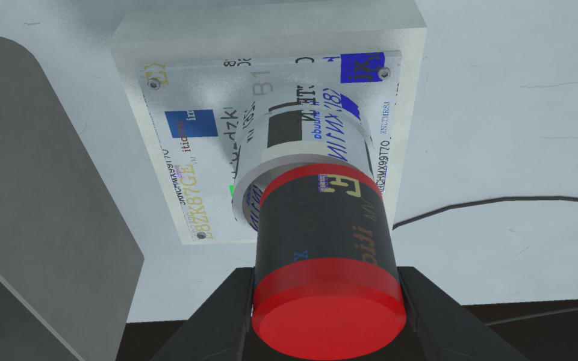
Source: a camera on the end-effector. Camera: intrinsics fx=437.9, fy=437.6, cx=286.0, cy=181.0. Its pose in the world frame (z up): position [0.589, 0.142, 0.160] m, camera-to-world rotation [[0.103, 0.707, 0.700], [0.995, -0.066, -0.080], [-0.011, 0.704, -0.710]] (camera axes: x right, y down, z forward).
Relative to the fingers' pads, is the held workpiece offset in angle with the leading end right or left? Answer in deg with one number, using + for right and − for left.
0

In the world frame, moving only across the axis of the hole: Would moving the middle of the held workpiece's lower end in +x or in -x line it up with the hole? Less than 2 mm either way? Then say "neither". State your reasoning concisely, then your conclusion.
Move right ≈ -5.4 mm, along [0.03, 1.00, 0.00]
Move away from the camera ≈ 3.6 mm, along [1.00, -0.03, 0.00]
x: -5.4 × 0.03 + 3.6 × 1.0 = 3.4 mm
Answer: +x

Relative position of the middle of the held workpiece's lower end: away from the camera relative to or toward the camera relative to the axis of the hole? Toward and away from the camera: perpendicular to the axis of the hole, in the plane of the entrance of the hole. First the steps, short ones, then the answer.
Leading end at (320, 203), hole at (304, 208)
Gap along the axis ≈ 1.5 mm
Pushed straight in, it lands at (320, 200)
Its miss has a component of 7.3 px toward the camera
Scale that way ≈ 2.05 px/mm
Offset = 7.3 / 2.05 = 3.6 mm
Answer: toward

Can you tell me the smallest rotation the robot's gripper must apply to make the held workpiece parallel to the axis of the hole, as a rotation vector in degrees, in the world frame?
[0, 0, 0]

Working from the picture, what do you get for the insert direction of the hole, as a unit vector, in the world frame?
[0.00, 0.00, -1.00]

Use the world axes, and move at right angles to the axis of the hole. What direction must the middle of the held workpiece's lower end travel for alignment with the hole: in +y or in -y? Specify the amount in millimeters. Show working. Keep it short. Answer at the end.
Move right ≈ -5.4 mm, along [0.03, 1.00, 0.00]
Move away from the camera ≈ 3.6 mm, along [1.00, -0.03, 0.00]
y: -5.4 × 1.0 + 3.6 × -0.03 = -5.5 mm
Answer: -y, 5.5 mm

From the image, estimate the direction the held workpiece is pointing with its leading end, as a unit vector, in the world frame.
[-0.01, 0.00, -1.00]

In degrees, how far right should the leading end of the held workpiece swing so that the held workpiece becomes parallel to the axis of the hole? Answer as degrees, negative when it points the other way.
0

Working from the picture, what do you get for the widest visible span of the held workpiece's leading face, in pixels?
109 px

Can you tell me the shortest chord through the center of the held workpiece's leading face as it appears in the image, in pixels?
73 px

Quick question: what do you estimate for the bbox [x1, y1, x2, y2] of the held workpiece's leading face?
[266, 164, 375, 237]

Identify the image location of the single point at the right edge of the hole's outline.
(366, 205)

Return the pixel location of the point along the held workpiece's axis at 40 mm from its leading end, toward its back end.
(328, 318)

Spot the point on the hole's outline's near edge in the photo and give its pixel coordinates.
(301, 162)
